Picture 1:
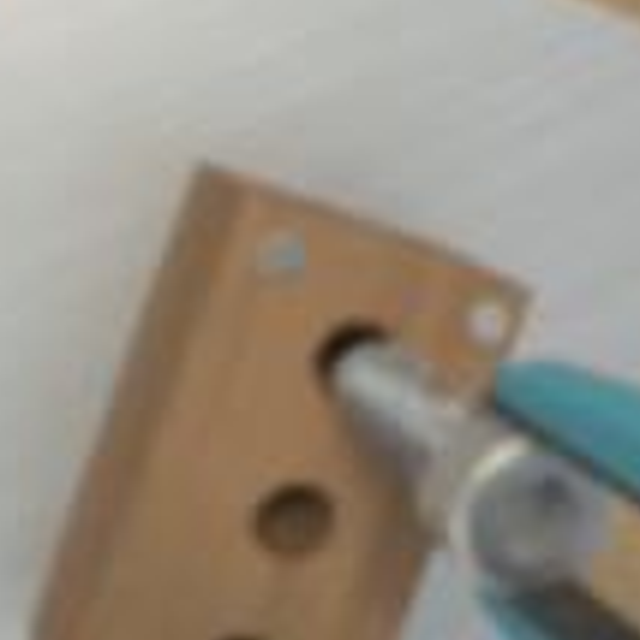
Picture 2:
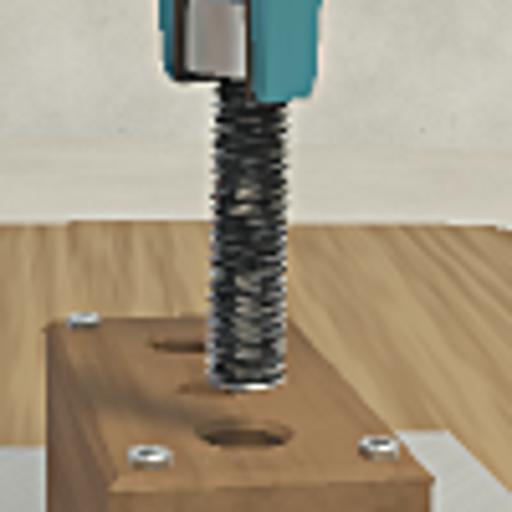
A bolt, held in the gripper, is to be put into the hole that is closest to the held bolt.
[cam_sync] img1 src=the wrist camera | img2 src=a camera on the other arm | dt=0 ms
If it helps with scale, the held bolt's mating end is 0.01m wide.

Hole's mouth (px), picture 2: (244, 432)
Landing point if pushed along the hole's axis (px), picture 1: (359, 366)
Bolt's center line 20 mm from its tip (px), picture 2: (248, 224)
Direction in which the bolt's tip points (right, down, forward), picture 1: [-0.31, 0.00, 0.95]
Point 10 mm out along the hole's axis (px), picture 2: (246, 356)
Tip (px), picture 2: (244, 382)
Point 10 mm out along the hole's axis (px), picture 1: (382, 388)
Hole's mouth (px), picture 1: (358, 366)
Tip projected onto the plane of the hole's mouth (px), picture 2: (243, 433)
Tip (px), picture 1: (375, 380)
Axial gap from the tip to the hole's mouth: 6.7 mm
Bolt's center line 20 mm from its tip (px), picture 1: (431, 429)
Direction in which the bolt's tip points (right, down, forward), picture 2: [-0.01, 0.94, 0.35]
